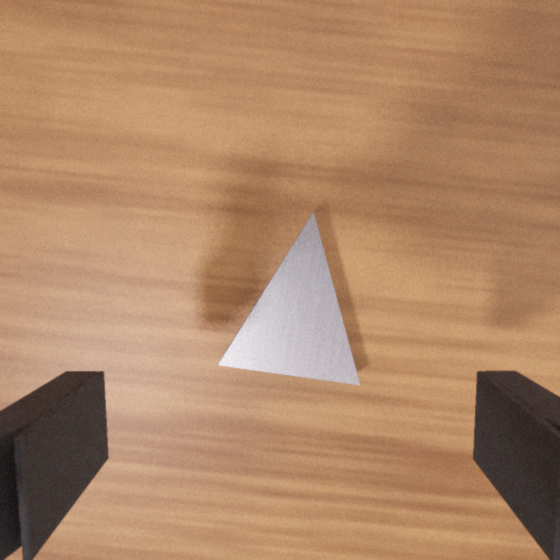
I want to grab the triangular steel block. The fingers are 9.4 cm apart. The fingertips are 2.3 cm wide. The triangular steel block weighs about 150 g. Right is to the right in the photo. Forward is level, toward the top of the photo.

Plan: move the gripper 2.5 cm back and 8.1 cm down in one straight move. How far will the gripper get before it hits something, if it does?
About 6.7 cm

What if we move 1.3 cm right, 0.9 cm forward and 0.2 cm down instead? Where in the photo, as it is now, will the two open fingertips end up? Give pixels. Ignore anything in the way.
(158, 378) and (525, 378)
